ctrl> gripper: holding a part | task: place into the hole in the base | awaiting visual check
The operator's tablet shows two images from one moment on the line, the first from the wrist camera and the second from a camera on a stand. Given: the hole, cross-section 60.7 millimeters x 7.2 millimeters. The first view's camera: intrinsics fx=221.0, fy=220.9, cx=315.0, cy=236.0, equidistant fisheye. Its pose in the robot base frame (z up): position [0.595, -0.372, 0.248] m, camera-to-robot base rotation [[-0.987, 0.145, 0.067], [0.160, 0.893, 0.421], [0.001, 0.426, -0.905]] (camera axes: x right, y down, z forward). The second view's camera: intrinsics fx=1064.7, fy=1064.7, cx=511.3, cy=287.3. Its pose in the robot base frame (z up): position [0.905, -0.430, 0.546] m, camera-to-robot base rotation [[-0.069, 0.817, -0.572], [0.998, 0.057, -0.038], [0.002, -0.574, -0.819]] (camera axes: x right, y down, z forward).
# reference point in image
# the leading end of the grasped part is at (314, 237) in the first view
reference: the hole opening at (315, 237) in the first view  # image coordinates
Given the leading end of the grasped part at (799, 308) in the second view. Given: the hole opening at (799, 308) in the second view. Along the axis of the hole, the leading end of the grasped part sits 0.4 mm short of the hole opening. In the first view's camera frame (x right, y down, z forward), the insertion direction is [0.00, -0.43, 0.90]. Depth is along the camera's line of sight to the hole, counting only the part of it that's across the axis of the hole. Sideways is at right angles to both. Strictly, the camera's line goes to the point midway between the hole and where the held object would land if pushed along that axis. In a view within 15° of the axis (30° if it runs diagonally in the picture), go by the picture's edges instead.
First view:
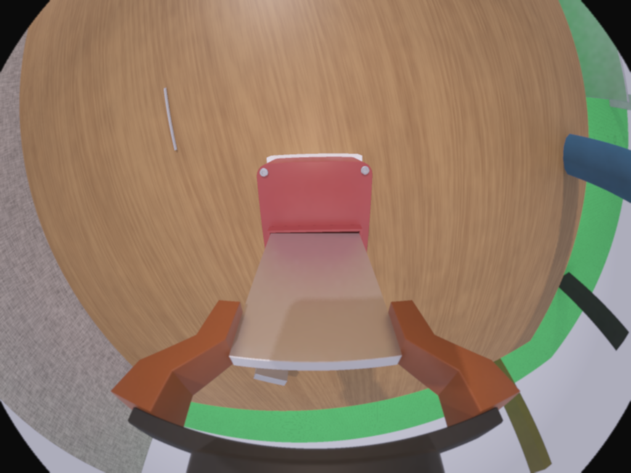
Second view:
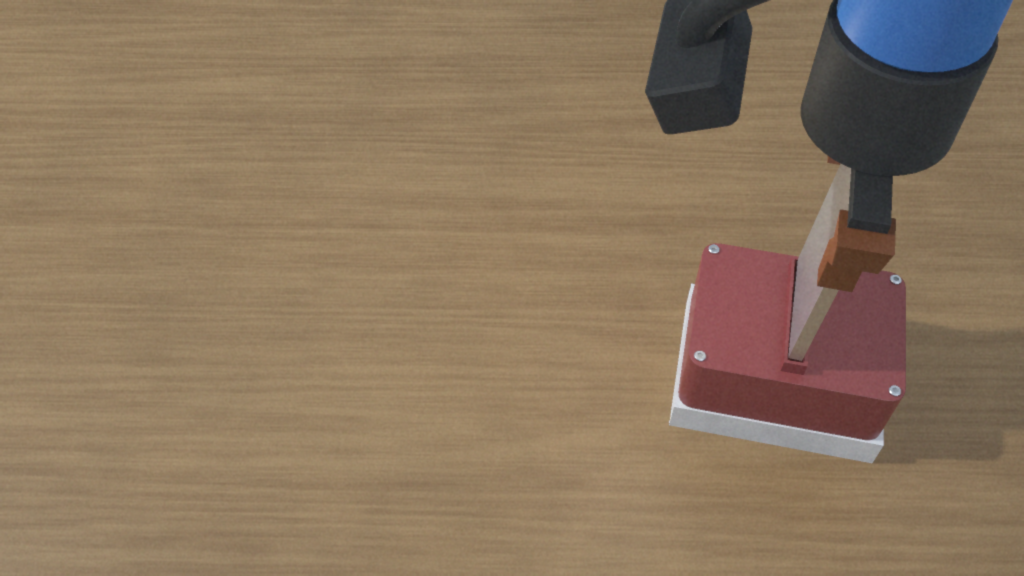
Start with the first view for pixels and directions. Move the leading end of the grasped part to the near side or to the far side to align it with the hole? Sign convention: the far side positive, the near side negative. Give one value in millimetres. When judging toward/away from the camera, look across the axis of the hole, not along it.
0.0
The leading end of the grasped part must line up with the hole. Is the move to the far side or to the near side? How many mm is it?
0.0 mm
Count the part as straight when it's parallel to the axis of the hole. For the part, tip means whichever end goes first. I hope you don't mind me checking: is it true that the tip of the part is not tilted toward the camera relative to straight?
No
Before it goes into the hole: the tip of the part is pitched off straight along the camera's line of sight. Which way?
Toward the lens
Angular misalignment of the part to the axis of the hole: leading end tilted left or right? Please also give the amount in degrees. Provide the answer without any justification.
0 degrees
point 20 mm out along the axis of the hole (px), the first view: (314, 251)
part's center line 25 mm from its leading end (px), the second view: (813, 279)
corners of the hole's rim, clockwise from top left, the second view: (795, 259), (810, 261), (803, 362), (788, 359)
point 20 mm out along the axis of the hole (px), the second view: (808, 285)
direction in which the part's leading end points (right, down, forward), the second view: [-0.04, 0.57, 0.82]
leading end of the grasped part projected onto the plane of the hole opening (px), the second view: (799, 308)
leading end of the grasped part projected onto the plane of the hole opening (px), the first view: (314, 237)
